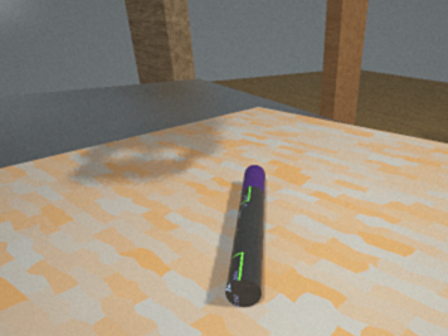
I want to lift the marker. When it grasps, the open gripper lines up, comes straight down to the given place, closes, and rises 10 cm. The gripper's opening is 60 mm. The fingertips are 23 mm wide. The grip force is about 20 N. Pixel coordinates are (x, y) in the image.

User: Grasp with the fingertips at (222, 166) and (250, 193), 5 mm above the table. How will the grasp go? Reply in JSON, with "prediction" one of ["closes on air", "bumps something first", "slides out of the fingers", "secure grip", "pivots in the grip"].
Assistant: {"prediction": "bumps something first"}
